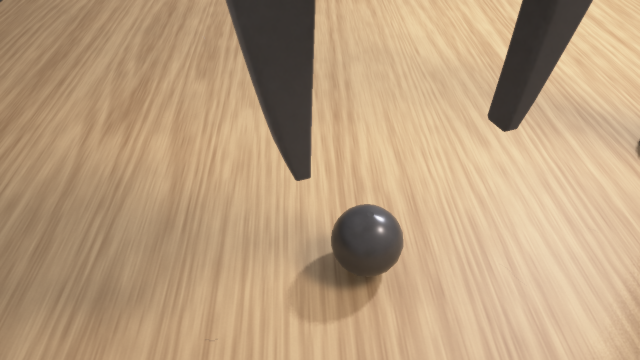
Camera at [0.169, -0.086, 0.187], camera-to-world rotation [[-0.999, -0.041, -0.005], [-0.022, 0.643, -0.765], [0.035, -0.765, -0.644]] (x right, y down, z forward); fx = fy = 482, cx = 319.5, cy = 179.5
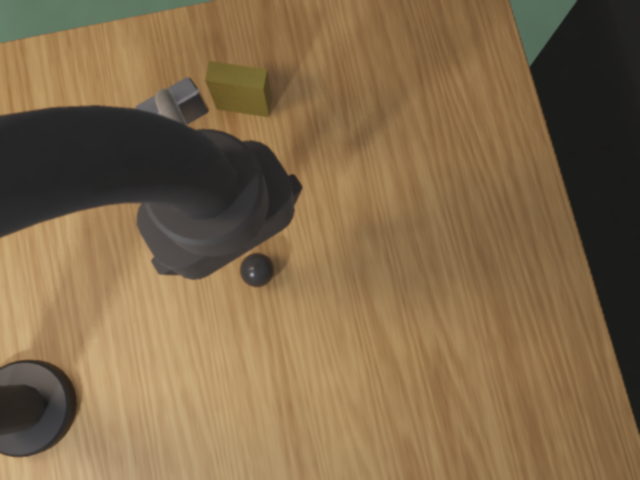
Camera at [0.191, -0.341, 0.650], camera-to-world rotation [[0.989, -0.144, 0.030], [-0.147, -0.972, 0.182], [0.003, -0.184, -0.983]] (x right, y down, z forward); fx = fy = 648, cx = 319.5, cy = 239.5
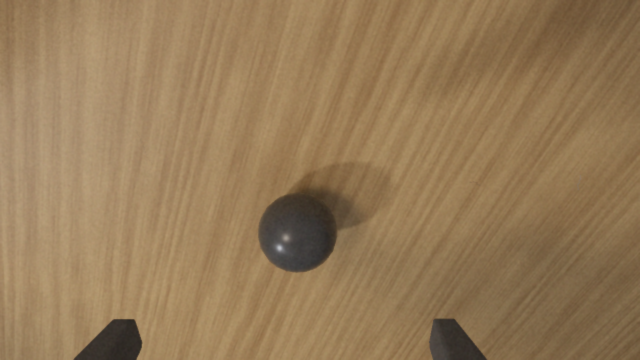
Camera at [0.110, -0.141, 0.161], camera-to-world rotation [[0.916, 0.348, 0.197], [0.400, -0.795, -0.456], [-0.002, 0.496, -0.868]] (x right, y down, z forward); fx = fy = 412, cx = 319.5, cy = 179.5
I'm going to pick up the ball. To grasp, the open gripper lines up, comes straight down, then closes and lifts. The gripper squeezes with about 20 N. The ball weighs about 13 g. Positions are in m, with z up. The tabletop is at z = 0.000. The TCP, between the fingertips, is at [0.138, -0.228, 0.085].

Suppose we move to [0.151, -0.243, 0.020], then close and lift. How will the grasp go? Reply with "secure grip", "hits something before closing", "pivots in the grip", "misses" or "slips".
secure grip

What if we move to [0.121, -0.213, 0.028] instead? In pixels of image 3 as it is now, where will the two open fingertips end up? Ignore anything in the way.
[159, 166] and [375, 166]

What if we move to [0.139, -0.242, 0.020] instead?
[193, 227] and [379, 226]

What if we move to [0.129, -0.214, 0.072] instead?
[136, 253] and [420, 253]
